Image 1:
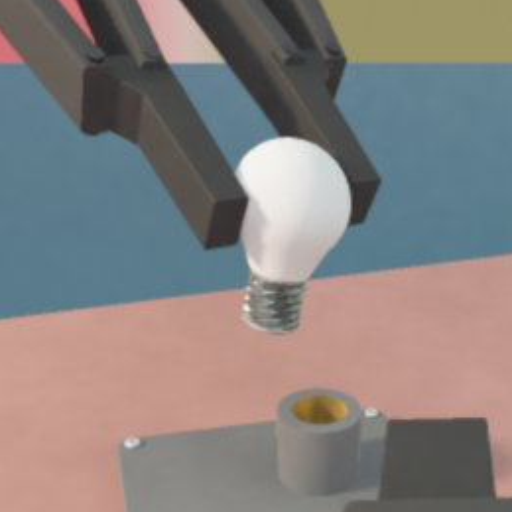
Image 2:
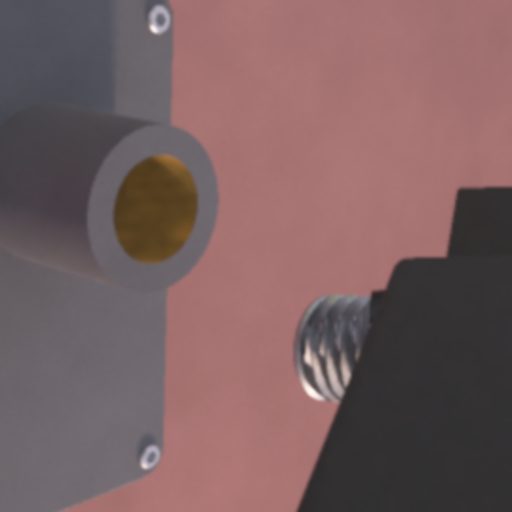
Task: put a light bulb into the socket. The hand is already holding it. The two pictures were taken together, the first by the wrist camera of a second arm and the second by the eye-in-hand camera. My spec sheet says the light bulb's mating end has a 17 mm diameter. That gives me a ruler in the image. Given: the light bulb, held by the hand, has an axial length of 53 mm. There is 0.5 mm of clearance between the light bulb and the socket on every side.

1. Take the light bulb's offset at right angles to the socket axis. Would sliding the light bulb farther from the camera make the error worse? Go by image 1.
No
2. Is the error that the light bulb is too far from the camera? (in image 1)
No
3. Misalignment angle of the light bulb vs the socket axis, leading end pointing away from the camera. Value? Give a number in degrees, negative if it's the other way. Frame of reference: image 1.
-1
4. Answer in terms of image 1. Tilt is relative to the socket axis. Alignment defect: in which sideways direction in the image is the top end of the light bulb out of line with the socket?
Right
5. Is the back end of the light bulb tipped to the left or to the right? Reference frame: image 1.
right
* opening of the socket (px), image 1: (319, 409)
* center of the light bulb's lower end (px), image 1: (270, 322)
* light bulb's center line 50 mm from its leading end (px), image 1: (299, 152)
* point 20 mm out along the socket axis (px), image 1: (320, 355)
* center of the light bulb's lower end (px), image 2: (324, 347)
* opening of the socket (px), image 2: (157, 209)
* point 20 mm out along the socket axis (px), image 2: (251, 233)
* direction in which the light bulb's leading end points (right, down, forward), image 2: [-0.90, -0.05, 0.44]
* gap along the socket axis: 34 mm
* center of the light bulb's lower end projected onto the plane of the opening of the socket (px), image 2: (164, 299)
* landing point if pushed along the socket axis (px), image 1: (273, 418)
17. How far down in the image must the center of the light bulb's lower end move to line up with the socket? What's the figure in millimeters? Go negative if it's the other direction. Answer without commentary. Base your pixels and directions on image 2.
-14
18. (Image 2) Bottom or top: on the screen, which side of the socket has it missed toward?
bottom
